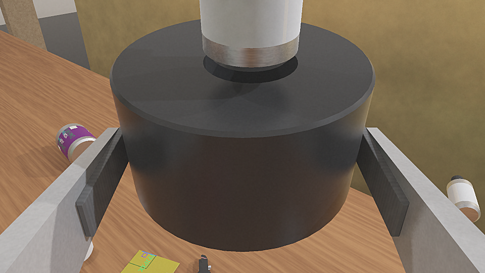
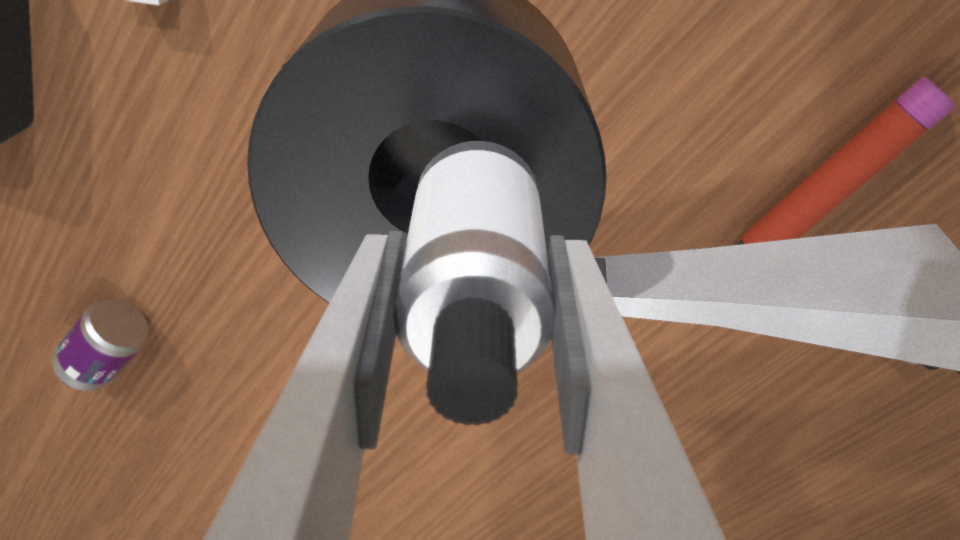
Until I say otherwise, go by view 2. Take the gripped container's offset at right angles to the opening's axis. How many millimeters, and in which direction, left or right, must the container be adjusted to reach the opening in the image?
8.3 mm, left
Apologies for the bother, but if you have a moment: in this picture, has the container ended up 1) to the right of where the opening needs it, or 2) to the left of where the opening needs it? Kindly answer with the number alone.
1
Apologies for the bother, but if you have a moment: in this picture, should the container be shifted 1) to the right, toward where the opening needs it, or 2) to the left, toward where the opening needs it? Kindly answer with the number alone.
2
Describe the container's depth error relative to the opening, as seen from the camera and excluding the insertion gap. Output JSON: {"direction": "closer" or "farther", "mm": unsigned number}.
{"direction": "closer", "mm": 1.3}
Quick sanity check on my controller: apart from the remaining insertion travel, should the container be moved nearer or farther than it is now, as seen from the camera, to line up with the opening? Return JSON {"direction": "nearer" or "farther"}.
{"direction": "farther"}
